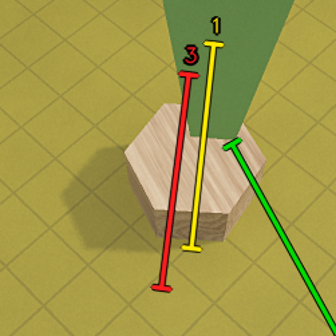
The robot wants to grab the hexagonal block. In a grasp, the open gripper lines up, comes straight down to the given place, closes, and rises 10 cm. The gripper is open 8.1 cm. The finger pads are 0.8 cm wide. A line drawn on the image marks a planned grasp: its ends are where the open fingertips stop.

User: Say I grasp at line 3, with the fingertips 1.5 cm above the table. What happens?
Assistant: It's held firmly, and lifts cleanly.
